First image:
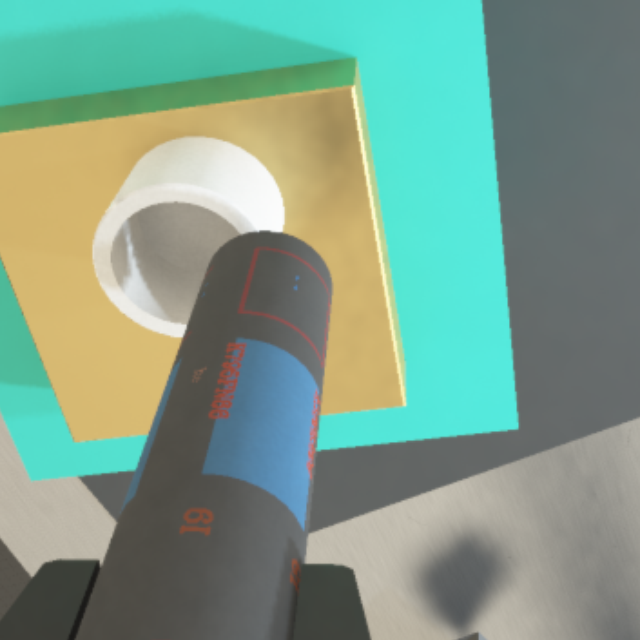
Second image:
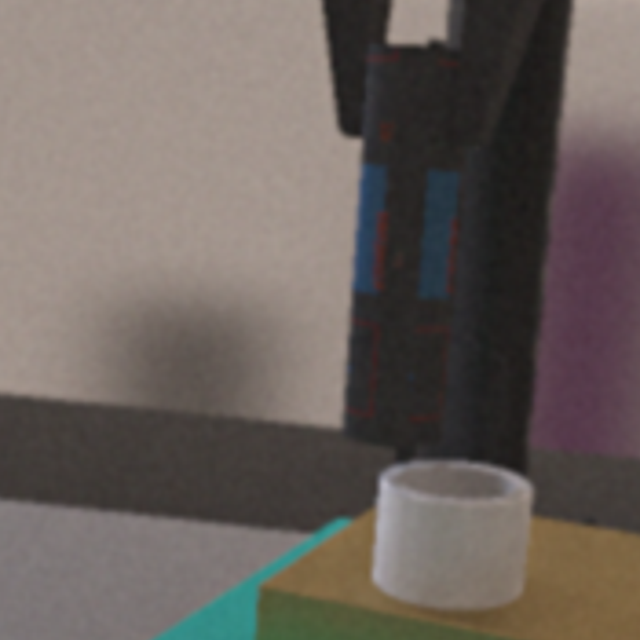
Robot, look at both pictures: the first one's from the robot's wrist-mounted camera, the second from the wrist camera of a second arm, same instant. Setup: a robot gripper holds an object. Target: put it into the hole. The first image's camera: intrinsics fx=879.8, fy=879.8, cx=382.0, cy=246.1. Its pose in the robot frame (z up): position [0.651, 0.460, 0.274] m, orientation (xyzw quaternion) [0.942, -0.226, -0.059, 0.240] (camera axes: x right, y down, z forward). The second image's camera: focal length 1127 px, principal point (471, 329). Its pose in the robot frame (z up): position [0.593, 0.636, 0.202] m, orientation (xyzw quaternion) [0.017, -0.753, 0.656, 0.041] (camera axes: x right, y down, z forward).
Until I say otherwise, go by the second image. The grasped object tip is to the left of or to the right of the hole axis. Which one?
left

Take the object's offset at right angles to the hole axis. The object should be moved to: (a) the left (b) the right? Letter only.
b
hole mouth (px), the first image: (182, 265)
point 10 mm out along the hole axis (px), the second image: (460, 434)
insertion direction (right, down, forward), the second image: [-0.08, 0.99, 0.14]

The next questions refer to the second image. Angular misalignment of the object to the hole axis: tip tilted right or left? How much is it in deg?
0°
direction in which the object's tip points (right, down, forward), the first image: [0.00, -0.48, 0.88]
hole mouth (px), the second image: (457, 481)
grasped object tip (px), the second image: (392, 435)
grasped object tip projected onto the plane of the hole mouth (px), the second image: (389, 466)
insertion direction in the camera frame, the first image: [0.00, -0.48, 0.88]
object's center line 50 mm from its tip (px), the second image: (410, 201)
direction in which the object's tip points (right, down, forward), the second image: [-0.08, 0.99, 0.14]
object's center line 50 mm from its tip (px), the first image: (220, 501)
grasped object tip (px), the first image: (269, 286)
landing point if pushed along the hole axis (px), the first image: (273, 266)

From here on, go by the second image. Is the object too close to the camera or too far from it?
Too far

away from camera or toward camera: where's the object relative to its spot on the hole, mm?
away from camera, 7.4 mm

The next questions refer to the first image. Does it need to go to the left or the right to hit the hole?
left

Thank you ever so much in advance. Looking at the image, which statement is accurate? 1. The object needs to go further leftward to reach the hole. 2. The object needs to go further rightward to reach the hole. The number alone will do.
1
